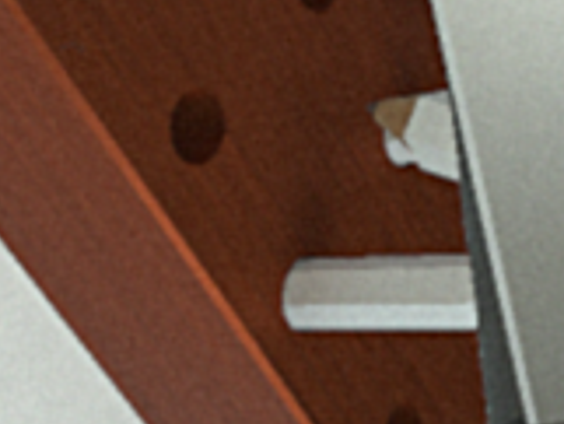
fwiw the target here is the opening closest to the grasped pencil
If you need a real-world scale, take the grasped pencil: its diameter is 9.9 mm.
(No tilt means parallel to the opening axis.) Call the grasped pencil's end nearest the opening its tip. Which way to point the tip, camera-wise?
Toward the camera.
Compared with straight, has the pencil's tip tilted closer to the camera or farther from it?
Farther from the camera.
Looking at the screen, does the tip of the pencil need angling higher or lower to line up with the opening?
Lower
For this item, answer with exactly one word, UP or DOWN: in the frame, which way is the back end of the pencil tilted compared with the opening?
DOWN
